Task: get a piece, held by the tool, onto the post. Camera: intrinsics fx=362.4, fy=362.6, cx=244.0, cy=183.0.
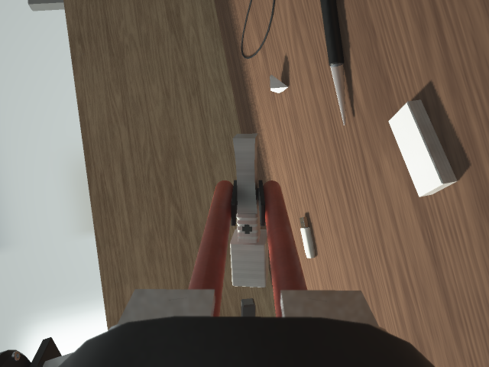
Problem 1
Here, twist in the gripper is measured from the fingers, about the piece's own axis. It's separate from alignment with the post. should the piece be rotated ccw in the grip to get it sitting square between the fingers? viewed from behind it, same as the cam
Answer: yes

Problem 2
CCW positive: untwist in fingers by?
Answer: +7°

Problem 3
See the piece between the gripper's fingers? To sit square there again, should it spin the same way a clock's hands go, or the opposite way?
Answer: It should spin the opposite way to a clock's hands, by 7°.

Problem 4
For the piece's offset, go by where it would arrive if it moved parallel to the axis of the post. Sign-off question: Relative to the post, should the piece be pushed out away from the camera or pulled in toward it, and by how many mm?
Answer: In toward the camera, 4 mm

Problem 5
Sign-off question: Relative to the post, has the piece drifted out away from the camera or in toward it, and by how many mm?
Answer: Out away from the camera, 4 mm

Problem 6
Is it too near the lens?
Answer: No

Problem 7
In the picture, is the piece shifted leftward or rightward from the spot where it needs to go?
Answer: It's shifted rightward.

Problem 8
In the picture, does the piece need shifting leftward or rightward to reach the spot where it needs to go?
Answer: It needs shifting leftward.

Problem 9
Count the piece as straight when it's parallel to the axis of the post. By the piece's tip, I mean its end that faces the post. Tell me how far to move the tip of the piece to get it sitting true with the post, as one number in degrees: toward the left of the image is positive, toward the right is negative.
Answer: 2°

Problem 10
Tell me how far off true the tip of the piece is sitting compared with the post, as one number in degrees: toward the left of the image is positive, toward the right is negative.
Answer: -2°

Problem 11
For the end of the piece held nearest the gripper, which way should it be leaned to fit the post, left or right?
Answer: right

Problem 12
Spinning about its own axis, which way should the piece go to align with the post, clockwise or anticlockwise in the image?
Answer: It should go anticlockwise.
